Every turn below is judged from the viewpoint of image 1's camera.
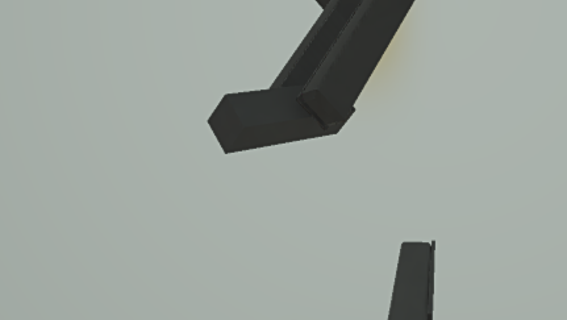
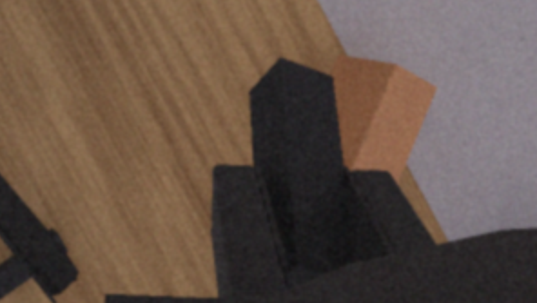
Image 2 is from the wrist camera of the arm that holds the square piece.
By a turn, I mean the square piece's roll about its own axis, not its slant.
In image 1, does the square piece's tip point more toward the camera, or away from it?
toward

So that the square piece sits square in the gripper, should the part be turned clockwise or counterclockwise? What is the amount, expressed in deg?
clockwise, 27°
